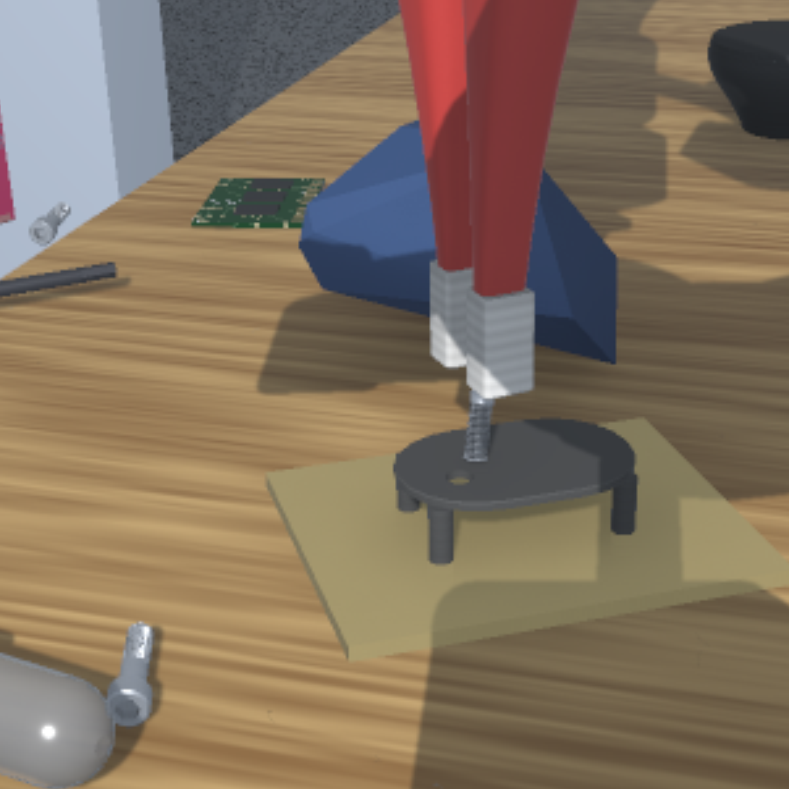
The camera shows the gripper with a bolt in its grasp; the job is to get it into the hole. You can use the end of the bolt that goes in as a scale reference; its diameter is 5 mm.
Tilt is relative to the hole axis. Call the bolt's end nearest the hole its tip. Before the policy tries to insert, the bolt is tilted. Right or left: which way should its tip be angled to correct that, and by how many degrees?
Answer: Right, 7.3 degrees
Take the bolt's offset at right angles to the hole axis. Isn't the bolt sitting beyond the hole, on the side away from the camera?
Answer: Yes
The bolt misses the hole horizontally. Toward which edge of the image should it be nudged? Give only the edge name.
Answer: left
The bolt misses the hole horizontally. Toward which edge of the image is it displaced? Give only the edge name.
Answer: right
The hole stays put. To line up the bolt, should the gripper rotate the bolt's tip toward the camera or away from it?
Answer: Rotate the tip 17.5° away from the camera.
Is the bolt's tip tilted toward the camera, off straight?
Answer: Yes.
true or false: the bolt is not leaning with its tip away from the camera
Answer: true
